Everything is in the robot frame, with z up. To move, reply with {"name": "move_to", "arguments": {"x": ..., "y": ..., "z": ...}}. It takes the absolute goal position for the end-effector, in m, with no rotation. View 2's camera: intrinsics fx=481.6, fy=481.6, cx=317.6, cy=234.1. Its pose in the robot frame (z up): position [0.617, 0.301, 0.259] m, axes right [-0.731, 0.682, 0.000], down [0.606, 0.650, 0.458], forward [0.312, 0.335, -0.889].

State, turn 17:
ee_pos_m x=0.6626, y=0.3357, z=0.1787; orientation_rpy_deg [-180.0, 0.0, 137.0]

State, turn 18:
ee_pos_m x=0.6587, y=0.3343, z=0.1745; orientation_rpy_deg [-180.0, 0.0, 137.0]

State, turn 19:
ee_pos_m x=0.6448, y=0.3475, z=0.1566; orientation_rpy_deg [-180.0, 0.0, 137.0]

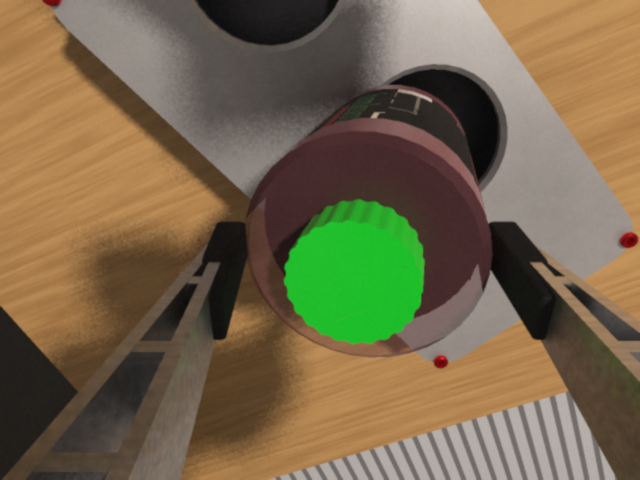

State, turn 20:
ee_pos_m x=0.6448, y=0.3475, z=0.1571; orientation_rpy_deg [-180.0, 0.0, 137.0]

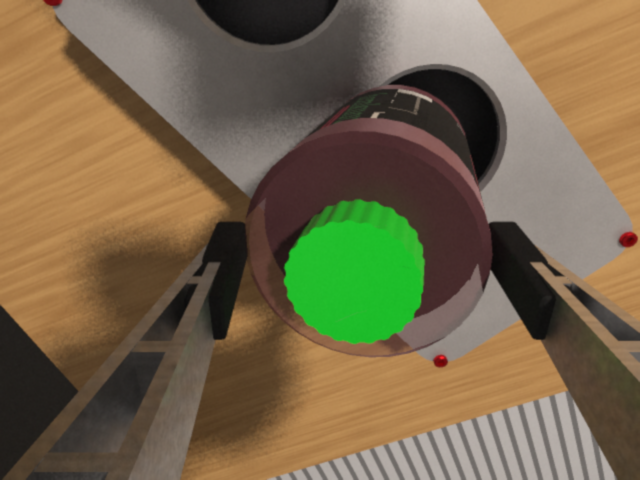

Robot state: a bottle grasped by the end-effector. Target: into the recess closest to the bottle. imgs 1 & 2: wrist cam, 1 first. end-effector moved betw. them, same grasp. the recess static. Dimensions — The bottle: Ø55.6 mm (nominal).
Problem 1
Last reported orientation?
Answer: [-180.0, 0.0, 137.0]
